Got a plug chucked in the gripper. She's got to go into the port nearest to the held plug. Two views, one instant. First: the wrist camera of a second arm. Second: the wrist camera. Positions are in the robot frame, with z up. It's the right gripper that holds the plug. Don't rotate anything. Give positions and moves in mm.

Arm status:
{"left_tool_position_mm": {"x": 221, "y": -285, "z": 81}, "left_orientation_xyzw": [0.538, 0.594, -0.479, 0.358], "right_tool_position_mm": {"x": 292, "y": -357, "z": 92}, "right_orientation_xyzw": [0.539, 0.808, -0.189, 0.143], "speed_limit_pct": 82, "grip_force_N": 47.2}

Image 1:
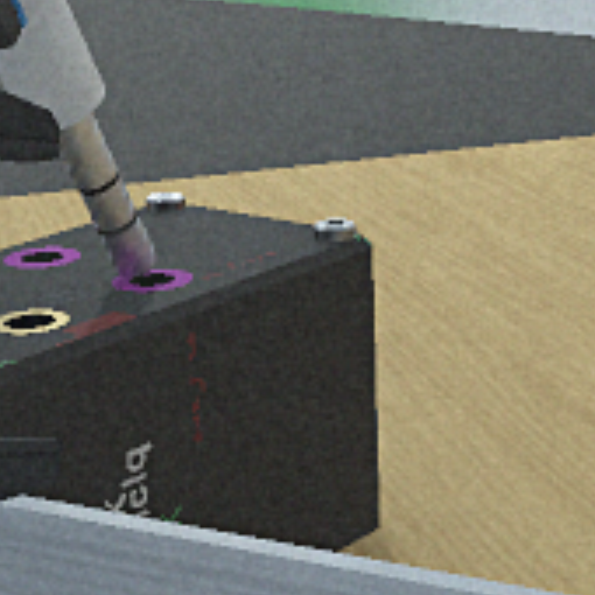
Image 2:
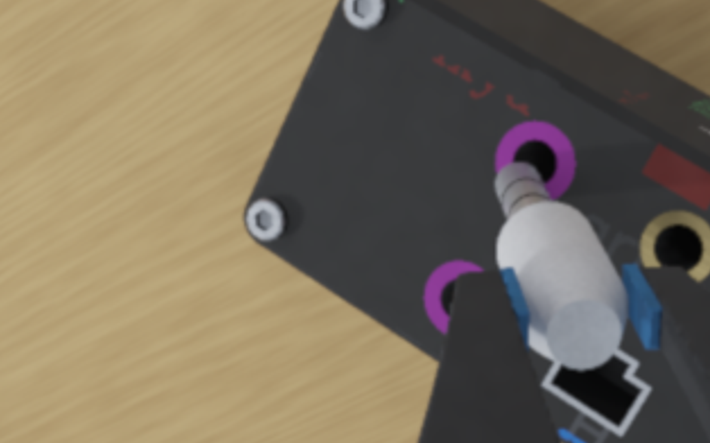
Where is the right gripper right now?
{"x": 292, "y": -357, "z": 92}
